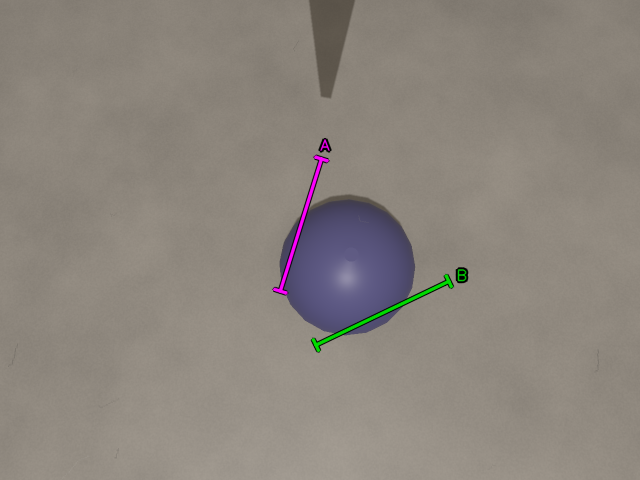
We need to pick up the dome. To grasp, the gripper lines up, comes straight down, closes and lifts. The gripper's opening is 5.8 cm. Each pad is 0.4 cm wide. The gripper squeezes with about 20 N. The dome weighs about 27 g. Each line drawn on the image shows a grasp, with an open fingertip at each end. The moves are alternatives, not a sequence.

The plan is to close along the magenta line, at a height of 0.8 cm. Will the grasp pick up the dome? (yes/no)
no

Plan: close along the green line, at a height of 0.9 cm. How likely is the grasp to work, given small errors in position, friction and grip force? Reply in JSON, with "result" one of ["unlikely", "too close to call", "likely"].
{"result": "unlikely"}

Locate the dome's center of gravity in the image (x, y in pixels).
[348, 262]
